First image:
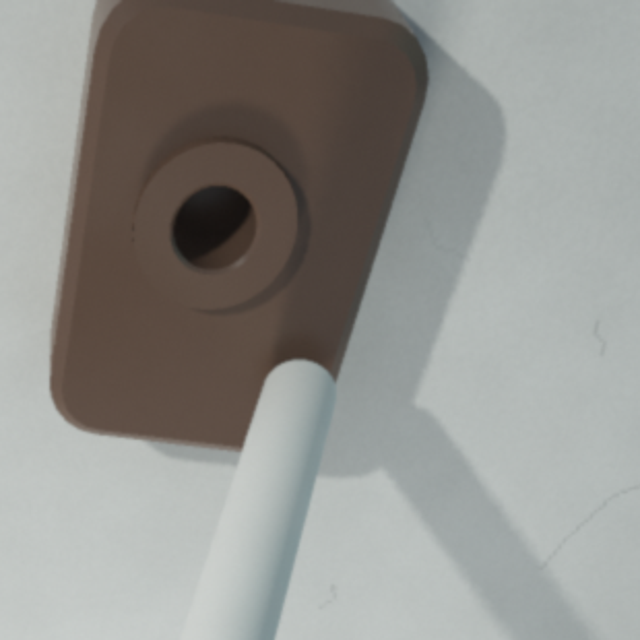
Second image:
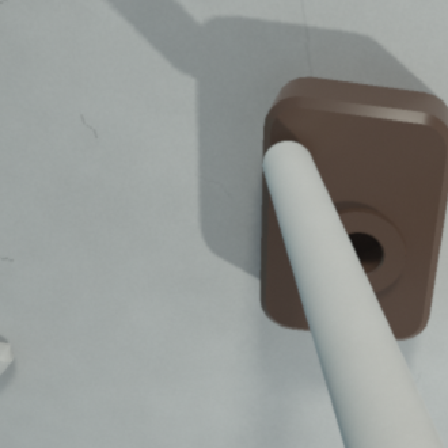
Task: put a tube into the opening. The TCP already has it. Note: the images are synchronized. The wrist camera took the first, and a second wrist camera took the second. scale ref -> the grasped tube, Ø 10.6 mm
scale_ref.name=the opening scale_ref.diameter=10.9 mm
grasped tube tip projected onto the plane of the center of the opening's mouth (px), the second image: (289, 162)
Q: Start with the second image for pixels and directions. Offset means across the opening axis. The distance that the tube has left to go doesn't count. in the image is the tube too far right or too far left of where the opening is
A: too far left
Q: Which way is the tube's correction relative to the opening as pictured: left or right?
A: Right
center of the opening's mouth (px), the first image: (215, 230)
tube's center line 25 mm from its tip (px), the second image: (303, 207)
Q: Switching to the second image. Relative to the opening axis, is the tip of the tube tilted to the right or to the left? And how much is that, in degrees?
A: left, 14°
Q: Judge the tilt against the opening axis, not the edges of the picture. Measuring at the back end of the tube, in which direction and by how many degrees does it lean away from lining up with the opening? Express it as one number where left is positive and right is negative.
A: -14°
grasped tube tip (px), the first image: (299, 394)
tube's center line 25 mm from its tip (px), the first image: (270, 494)
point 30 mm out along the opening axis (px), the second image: (346, 325)
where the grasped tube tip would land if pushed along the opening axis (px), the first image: (298, 388)
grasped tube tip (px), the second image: (287, 165)
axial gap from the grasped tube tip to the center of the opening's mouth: 1.6 mm
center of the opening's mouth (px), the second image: (359, 254)
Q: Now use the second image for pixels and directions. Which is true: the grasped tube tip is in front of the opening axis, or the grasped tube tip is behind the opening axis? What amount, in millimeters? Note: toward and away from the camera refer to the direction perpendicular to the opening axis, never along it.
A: in front, 17.2 mm
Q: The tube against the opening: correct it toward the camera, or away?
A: away
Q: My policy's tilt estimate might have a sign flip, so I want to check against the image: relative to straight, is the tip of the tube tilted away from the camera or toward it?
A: The tip is tilted away from the camera.
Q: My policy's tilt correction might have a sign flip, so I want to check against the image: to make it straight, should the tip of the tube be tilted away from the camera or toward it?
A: The tip should be tilted toward the camera.
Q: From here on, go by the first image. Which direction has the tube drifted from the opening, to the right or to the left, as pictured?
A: It has drifted to the right.
